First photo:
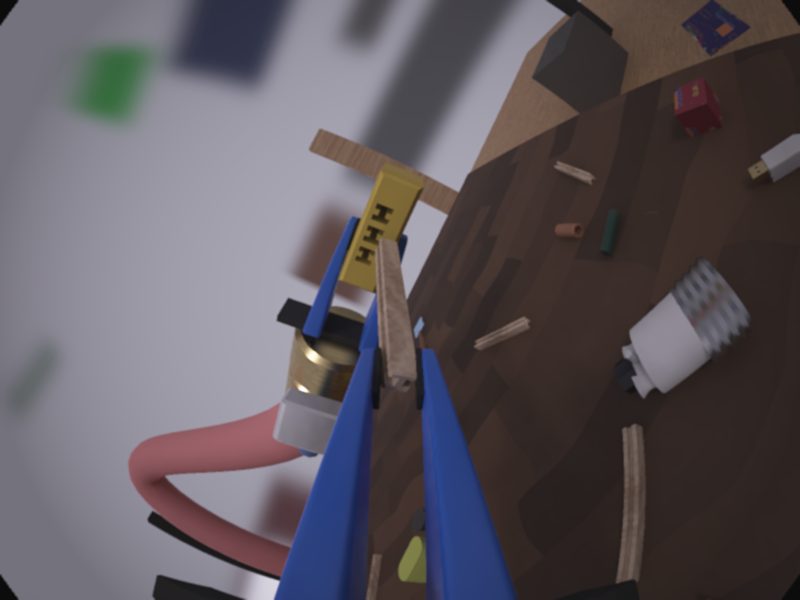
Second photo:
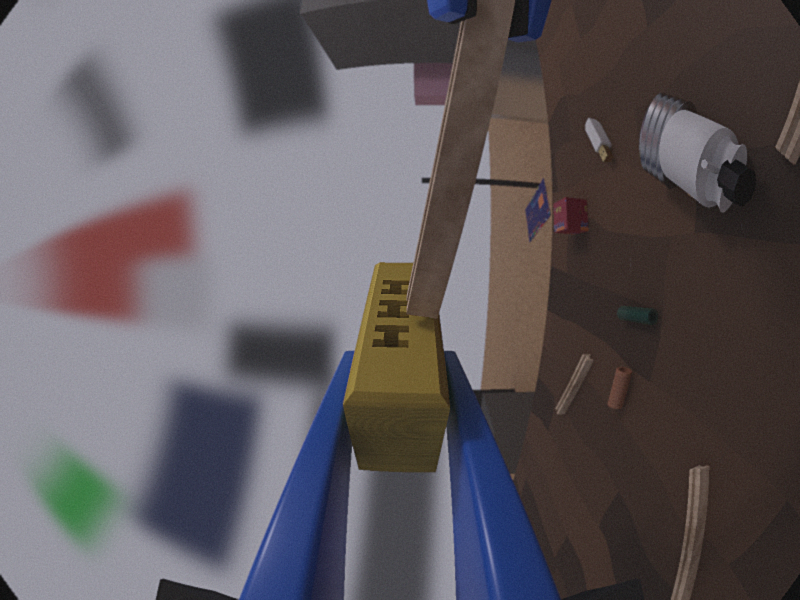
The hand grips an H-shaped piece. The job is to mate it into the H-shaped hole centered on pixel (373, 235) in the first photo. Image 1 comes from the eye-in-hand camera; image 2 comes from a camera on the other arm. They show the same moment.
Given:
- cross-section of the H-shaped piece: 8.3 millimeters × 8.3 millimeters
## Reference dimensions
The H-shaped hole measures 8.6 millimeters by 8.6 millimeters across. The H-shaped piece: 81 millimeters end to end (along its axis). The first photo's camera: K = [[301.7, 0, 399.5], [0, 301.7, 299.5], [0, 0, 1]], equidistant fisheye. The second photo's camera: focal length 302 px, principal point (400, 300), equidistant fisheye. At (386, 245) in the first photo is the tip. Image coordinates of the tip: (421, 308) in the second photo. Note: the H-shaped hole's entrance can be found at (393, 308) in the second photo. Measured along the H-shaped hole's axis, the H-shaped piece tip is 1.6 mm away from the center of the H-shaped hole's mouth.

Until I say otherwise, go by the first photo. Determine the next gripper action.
Tilt the H-shaped piece's back end 8.1° to the left and 5.1° nearer to the camera, pivoting on its tip. Move the H-shaped piece 7.2 mm to the left and 3.0 mm nearer to the camera. Then guide it straight in.
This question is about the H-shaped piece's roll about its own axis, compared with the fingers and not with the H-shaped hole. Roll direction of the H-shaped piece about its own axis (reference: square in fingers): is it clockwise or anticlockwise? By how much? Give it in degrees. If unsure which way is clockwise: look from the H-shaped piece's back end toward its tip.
21.8° clockwise
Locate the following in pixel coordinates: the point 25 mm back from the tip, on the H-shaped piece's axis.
(388, 273)
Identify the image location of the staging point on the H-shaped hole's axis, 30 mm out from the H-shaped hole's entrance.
(365, 260)
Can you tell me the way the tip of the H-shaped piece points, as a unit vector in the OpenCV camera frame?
[-0.08, -0.62, 0.78]
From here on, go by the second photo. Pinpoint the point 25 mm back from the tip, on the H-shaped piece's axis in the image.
(441, 222)
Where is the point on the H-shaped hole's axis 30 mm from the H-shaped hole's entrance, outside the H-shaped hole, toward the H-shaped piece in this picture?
(392, 202)
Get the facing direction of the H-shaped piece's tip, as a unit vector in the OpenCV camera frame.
[-0.15, 0.79, 0.59]
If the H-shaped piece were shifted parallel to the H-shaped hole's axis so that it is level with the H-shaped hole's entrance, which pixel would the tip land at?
(421, 313)
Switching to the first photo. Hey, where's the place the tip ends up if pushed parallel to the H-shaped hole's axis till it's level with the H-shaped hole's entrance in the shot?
(386, 244)
